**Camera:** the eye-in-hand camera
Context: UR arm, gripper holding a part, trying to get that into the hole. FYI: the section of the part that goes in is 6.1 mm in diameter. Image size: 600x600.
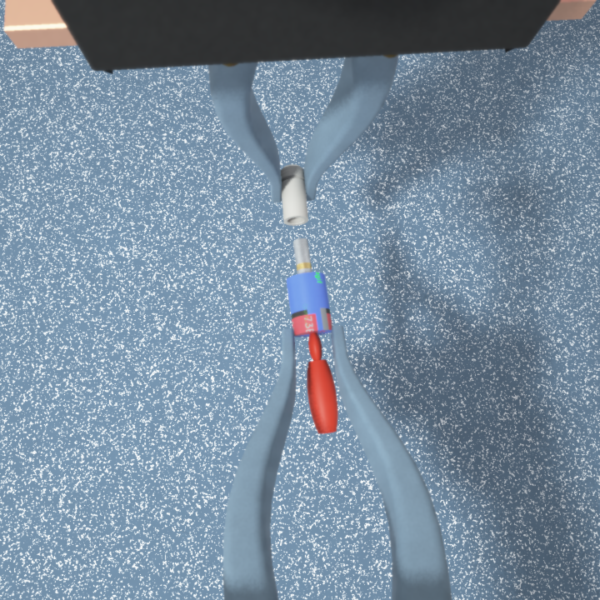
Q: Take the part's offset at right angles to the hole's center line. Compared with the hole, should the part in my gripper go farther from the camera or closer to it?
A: It should go farther from the camera.
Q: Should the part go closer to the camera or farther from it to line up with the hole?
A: Farther
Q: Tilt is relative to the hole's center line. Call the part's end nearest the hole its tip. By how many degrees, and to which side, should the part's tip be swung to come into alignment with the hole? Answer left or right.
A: 2.8 degrees, right
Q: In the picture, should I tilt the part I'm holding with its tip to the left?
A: No
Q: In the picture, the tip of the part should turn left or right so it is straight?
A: right
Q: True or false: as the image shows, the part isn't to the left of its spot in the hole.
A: True
